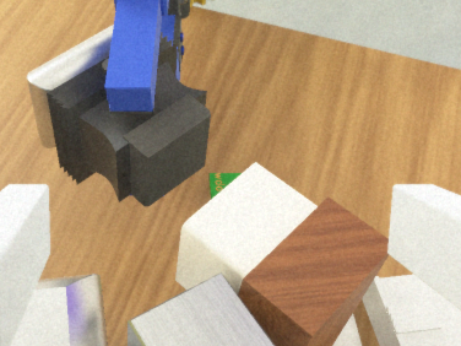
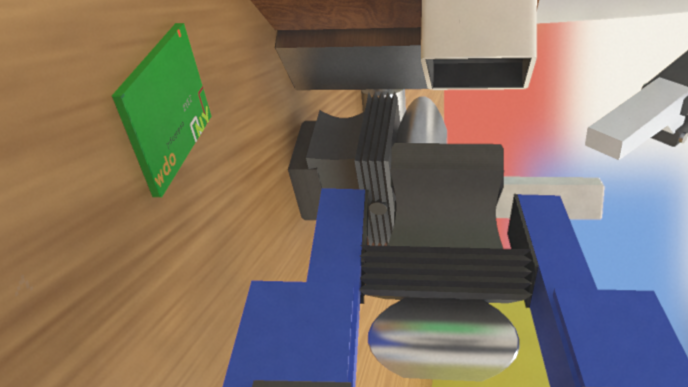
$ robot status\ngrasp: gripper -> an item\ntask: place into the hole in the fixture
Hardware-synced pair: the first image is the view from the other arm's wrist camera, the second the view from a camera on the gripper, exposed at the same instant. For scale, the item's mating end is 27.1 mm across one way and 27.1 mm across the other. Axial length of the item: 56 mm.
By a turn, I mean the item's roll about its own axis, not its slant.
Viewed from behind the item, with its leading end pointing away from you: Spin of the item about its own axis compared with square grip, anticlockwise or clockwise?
anticlockwise
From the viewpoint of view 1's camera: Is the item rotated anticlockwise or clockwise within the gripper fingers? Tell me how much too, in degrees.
clockwise, 7.1°
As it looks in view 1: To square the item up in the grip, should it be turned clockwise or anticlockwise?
anticlockwise
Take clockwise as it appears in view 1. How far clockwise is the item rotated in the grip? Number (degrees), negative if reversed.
7.1
